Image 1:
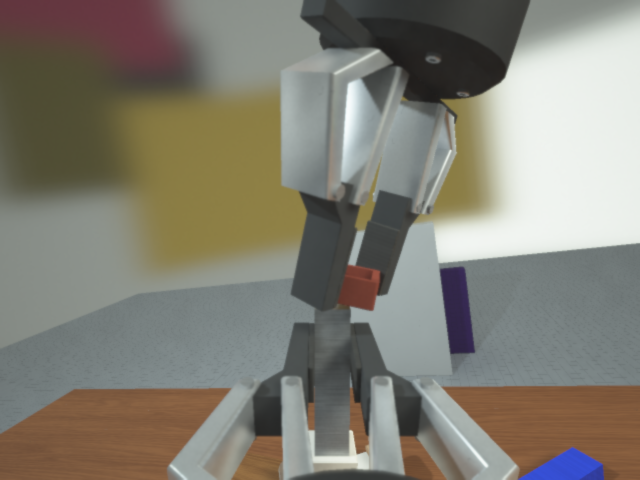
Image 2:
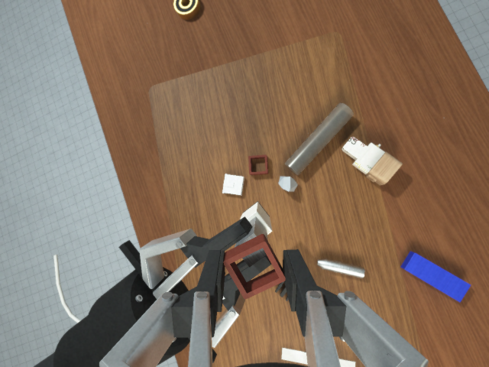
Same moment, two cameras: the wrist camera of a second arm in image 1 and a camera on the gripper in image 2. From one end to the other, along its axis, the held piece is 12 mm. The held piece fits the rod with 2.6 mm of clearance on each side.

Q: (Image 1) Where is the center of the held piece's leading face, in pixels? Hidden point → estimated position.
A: (343, 296)
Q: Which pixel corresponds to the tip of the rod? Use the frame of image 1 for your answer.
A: (331, 304)
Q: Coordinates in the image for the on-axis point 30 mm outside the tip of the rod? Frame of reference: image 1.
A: (332, 237)
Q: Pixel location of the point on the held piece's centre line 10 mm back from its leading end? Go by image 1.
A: (347, 273)
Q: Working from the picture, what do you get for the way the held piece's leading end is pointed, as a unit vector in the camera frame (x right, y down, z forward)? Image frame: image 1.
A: [-0.17, 0.98, 0.13]
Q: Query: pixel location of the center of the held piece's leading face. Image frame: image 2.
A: (253, 261)
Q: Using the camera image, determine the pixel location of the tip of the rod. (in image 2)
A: (251, 250)
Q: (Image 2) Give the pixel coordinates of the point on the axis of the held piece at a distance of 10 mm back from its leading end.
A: (254, 269)
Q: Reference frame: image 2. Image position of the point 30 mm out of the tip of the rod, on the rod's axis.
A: (249, 266)
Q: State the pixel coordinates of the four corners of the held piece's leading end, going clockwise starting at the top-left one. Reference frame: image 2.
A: (223, 252), (263, 232), (283, 269), (244, 288)
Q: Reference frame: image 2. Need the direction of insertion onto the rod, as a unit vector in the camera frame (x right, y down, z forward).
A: [0.07, -0.04, 1.00]
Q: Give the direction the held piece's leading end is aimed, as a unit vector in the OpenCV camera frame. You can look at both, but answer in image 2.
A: [0.00, -0.20, 0.98]
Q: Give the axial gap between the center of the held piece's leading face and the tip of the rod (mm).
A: 4 mm
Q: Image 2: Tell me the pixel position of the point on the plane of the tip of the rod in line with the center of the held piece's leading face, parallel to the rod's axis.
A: (254, 258)
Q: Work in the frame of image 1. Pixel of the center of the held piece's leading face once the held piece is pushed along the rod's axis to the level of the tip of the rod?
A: (343, 306)
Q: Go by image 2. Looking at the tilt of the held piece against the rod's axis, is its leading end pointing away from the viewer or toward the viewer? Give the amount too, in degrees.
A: Toward, 8.8°
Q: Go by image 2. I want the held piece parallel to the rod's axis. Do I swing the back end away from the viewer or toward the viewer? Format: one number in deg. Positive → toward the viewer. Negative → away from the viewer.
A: +8.8
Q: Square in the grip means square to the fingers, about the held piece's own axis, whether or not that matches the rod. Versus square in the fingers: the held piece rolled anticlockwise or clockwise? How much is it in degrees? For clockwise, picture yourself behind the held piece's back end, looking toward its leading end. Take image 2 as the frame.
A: Anticlockwise, 27.4°
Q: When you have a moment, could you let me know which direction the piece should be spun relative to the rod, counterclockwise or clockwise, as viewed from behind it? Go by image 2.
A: Counterclockwise
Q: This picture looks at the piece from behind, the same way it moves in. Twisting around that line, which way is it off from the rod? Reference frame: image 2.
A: Clockwise.
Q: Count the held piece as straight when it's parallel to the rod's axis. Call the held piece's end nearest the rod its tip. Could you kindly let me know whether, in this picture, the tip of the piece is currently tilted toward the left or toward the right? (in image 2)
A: The tip is tilted toward the left.
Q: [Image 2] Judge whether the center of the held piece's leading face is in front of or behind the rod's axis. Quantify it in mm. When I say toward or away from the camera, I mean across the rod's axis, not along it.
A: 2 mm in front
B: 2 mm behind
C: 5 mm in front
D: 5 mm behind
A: D
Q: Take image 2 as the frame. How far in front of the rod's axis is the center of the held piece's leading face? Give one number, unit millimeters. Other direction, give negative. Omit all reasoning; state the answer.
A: -5
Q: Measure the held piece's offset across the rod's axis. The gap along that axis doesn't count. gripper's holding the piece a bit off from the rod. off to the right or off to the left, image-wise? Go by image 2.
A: to the right
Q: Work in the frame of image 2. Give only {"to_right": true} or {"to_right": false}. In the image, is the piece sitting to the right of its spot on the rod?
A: {"to_right": true}
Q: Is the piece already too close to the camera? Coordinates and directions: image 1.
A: Yes
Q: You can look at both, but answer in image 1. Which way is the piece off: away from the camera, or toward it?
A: toward
